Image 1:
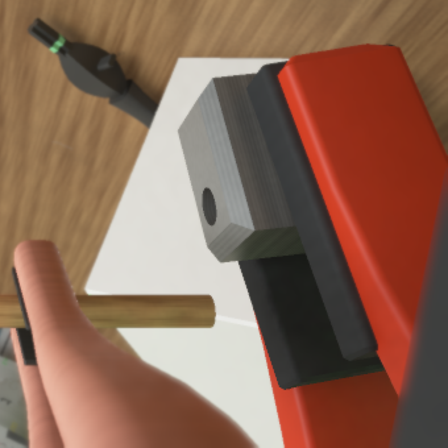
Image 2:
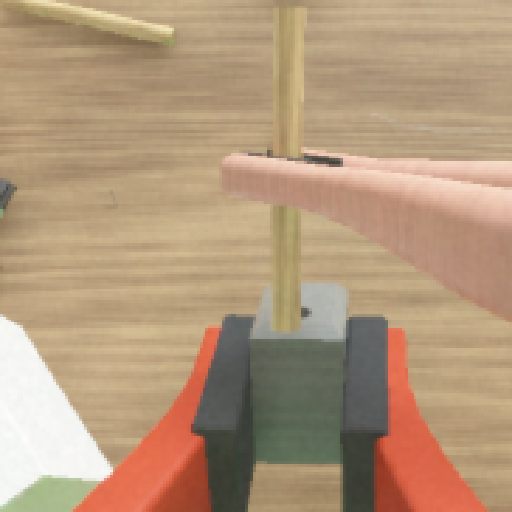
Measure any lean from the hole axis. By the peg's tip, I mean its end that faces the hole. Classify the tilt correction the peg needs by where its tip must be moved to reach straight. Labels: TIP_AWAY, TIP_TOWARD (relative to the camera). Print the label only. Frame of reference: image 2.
TIP_AWAY
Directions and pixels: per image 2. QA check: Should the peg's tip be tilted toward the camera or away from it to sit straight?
The tip should be tilted 6° away from the camera.
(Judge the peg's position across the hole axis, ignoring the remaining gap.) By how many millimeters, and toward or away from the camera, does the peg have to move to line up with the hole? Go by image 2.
14 mm away from the camera.
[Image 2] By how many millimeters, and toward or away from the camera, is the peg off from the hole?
14 mm toward the camera.
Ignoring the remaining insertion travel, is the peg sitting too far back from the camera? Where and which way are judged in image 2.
No.
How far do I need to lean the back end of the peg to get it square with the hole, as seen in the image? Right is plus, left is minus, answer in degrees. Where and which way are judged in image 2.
-2°
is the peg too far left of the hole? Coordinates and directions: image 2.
yes
